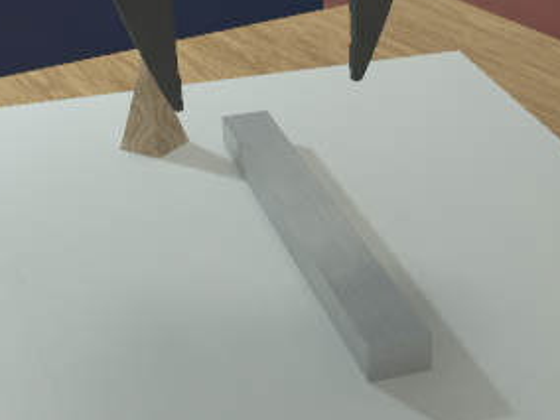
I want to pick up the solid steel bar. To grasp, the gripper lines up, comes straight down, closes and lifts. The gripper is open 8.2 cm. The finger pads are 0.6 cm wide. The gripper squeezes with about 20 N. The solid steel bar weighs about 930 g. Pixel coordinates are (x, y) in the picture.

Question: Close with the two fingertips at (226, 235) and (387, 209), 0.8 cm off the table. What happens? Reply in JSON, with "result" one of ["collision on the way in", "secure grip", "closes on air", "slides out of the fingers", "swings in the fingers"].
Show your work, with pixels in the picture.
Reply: Way in: clear.
The fingers overlap it by 0.9 cm from their tips.
Width at the pads: 2.6 cm
Once gripped, the pads press on it head-on.
Weight: about 930 g
Center of mass: (308, 221), 0.1 cm horizontally from the middle of where it's gripped
The pads can hold that.
Answer: {"result": "secure grip"}
